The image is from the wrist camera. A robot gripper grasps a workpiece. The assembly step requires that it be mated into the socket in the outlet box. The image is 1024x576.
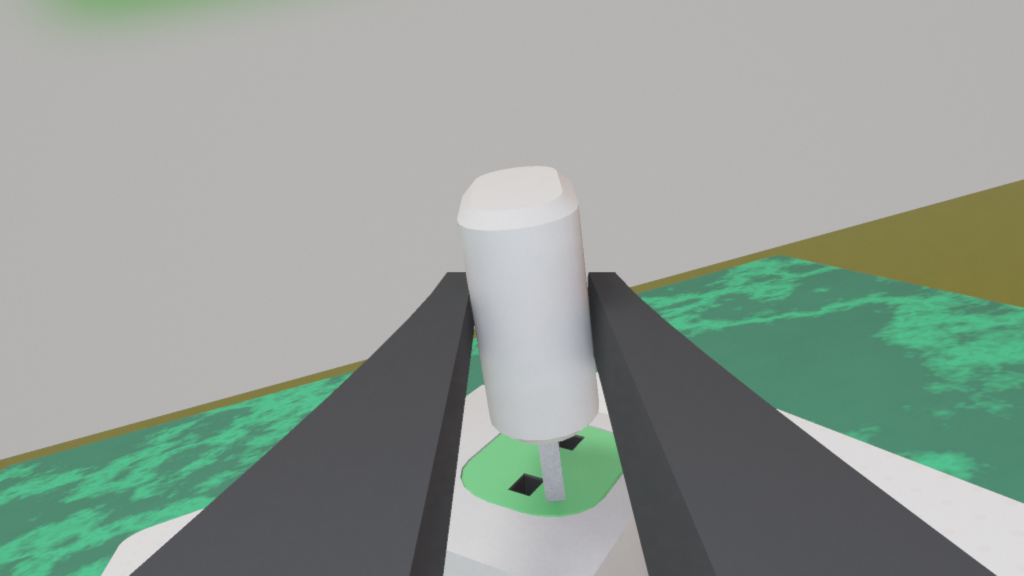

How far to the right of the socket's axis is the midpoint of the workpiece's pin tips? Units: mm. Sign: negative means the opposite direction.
1
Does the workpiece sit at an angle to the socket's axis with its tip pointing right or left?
Right
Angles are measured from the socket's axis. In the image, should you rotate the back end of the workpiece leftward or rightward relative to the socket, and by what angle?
Rightward, 7°
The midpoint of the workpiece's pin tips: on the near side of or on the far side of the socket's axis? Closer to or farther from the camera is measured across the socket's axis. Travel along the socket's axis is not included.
Near side
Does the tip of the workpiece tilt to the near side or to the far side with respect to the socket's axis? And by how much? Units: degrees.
Far side, 5 degrees
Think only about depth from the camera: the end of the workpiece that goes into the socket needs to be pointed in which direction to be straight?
Toward the camera
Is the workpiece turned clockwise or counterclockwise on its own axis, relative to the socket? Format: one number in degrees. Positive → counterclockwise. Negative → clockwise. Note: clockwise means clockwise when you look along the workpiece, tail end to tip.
29
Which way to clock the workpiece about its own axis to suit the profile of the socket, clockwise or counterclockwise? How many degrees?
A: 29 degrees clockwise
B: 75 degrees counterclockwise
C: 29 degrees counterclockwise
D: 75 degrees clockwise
A
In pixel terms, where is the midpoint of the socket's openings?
(549, 461)
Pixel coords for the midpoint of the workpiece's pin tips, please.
(552, 463)
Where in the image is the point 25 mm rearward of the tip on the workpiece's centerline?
(539, 363)
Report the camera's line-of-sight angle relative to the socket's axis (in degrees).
60 degrees
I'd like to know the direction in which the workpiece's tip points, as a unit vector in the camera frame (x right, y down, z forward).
[0.13, 0.92, 0.36]
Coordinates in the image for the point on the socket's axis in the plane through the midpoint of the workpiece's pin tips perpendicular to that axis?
(549, 451)
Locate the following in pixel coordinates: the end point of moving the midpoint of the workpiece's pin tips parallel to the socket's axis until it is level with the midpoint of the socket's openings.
(552, 473)
